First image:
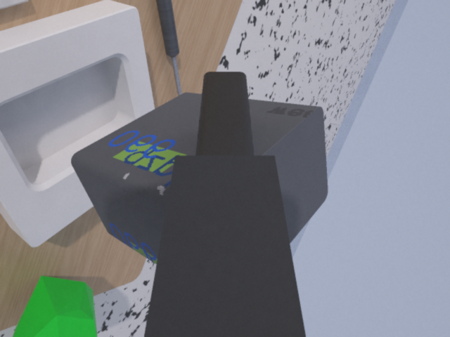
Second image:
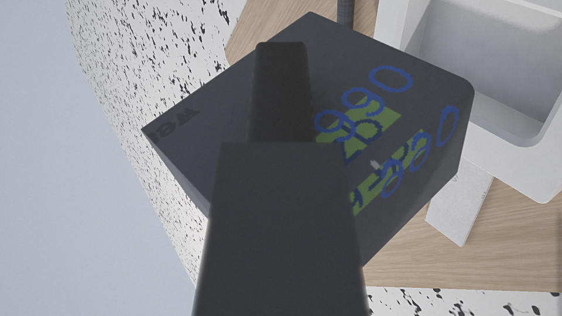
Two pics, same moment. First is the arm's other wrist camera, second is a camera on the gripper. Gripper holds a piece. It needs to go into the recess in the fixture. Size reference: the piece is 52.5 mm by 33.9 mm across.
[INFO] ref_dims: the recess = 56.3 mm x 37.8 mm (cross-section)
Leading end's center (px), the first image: x=152, y=160
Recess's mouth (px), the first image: x=81, y=121
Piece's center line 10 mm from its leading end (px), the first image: x=169, y=166
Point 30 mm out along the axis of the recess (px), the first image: x=129, y=147
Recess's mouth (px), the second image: x=468, y=57
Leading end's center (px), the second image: x=379, y=91
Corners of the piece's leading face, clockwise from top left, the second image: x=305, y=8, x=477, y=83, x=456, y=178, x=320, y=96
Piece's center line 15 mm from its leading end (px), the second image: x=341, y=123
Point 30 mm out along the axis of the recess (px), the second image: x=406, y=87
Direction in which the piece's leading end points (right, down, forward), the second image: [0.74, -0.61, 0.28]
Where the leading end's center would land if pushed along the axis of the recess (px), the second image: x=466, y=50
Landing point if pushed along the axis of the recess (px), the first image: x=85, y=123
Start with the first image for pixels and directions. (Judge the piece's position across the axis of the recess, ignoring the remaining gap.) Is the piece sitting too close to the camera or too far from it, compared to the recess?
Too far
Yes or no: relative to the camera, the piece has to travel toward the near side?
Yes
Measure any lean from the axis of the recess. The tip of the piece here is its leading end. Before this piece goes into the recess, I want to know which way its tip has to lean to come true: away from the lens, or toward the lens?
Toward the lens
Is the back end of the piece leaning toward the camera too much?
Yes
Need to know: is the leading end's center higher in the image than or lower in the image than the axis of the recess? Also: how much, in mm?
0 mm
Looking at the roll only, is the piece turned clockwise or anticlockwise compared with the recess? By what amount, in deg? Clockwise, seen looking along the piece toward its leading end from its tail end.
Clockwise, 0.4°
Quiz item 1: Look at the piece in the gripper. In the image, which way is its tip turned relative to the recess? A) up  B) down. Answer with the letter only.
B
